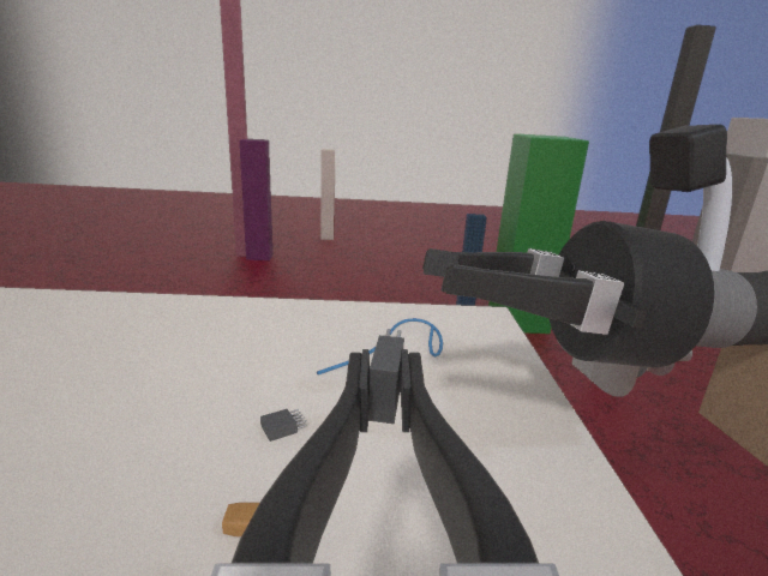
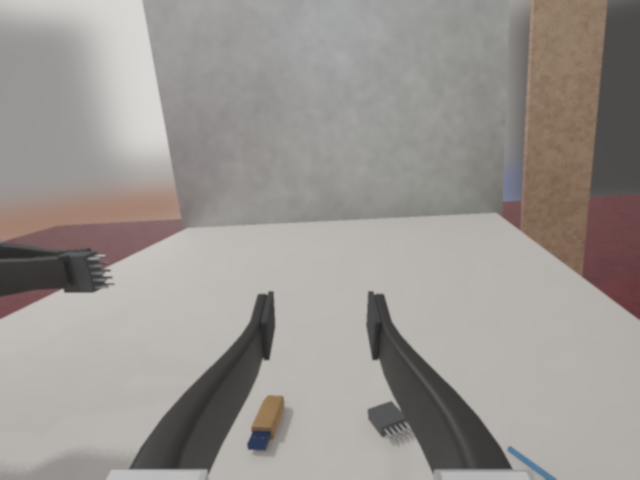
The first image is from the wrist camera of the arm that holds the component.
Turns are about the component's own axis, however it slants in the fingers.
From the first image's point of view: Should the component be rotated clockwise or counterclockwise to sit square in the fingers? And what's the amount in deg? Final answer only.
2.8° counterclockwise

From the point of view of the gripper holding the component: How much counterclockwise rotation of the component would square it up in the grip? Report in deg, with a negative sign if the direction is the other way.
2.8

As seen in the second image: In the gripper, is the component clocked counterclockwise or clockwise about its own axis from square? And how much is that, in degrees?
2.8° counterclockwise
